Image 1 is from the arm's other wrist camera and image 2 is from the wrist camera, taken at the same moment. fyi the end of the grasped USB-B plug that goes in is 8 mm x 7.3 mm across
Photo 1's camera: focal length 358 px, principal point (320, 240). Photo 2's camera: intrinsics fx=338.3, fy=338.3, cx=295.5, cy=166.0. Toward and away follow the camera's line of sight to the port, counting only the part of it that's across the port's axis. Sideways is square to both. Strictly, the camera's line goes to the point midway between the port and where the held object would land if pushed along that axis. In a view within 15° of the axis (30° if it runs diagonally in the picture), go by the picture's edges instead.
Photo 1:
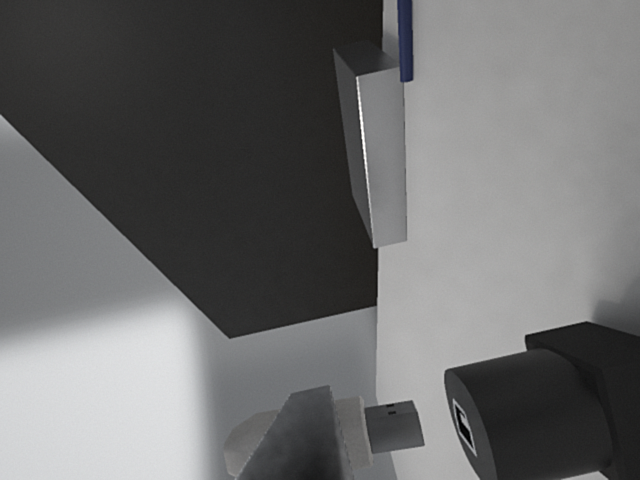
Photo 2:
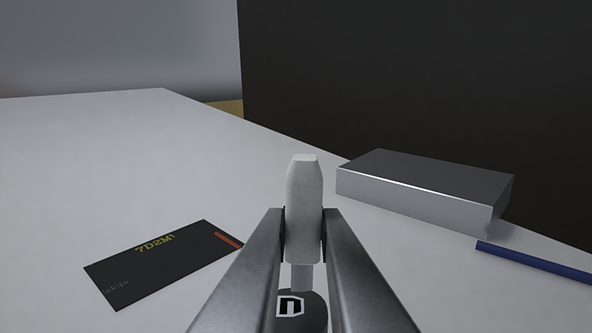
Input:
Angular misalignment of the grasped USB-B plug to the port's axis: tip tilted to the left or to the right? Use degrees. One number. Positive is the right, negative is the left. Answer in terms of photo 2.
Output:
-1.4
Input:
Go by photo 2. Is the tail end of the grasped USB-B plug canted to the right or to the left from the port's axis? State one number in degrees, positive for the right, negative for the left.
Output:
1.4
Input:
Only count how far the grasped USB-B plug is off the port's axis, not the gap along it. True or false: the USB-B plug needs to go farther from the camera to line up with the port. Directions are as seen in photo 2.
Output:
True
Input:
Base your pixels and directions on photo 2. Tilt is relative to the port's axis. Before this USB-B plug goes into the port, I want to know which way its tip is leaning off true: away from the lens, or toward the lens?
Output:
Toward the lens
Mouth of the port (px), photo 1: (463, 424)
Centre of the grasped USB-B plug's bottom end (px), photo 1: (418, 420)
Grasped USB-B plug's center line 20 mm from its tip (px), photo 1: (334, 433)
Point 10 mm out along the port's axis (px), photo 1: (422, 433)
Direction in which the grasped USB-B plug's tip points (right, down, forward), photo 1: [0.98, -0.20, -0.08]
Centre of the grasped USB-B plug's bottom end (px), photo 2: (301, 285)
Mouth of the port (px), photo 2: (290, 305)
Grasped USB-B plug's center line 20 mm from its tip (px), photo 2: (302, 232)
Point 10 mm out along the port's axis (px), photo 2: (290, 282)
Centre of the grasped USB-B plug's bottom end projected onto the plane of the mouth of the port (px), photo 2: (301, 309)
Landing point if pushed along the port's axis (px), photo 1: (461, 410)
